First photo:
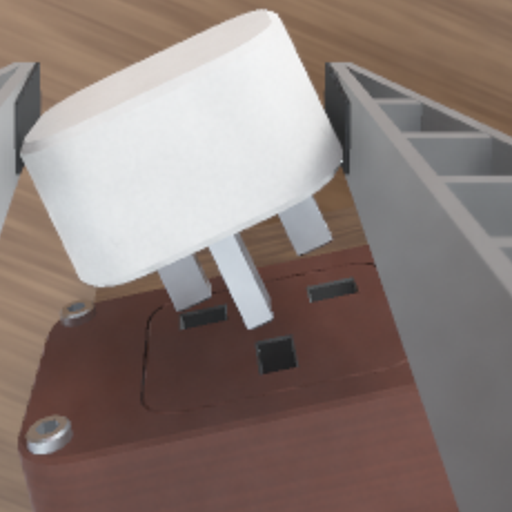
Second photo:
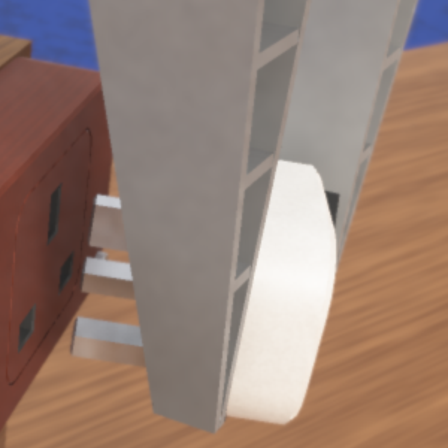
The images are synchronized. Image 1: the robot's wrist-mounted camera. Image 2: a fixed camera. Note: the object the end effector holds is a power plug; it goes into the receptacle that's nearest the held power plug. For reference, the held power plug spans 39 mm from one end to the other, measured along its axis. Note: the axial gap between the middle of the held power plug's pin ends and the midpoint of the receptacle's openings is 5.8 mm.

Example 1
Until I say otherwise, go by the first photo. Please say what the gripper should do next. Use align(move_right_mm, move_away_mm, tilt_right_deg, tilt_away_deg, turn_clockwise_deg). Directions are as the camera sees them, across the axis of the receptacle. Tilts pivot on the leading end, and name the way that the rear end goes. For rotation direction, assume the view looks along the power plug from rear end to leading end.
align(1.0, -0.1, 13, -4, 0)
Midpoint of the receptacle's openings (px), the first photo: (272, 330)
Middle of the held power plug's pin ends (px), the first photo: (258, 296)
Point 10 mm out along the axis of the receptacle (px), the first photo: (258, 270)
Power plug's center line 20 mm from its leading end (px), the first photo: (203, 181)
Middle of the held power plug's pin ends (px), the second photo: (84, 257)
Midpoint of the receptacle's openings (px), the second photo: (51, 252)
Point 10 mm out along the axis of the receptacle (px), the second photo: (105, 264)
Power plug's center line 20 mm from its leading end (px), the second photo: (196, 275)
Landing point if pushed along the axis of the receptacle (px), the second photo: (53, 250)
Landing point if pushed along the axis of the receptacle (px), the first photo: (266, 331)
